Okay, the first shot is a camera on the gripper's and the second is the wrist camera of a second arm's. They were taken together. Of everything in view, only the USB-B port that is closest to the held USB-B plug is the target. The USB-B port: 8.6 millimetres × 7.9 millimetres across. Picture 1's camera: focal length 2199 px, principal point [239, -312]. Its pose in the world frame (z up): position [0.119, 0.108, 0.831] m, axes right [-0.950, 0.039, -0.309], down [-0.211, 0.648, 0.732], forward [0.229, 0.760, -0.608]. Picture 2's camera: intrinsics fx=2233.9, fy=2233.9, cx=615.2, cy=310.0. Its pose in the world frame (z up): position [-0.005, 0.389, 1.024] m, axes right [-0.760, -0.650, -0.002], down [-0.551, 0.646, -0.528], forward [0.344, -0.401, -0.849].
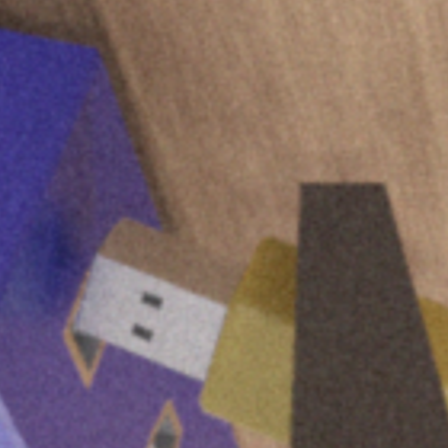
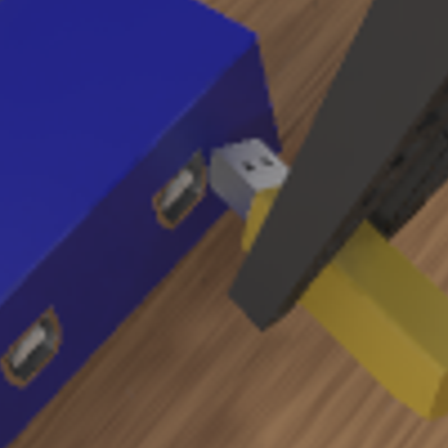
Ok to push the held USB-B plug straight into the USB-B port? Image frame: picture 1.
Not yet. Swing the held USB-B plug's tail end 8° toward the top of the picture and 11° toward the viewer, pivoting on its leading end. Roll it 28° anticlockwise, as seen from its tail end. Move the held USB-B plug 4 mm toward the bottom of the picture and 8 mm away from the viewer. Then guide it straight in.
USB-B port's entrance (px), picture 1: [95, 310]
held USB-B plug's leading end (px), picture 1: [98, 265]
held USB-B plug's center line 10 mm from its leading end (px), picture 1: [208, 310]
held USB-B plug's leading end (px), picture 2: [229, 162]
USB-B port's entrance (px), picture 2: [181, 193]
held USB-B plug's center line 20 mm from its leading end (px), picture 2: [312, 242]
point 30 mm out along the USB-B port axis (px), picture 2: [345, 291]
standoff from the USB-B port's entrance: 2 mm
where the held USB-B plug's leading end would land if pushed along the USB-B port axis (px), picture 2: [219, 156]
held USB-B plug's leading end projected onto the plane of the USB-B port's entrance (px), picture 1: [77, 260]

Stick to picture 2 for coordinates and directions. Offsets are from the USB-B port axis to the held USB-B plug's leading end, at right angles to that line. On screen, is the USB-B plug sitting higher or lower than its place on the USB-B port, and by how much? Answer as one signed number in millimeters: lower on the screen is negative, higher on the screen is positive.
+7 mm
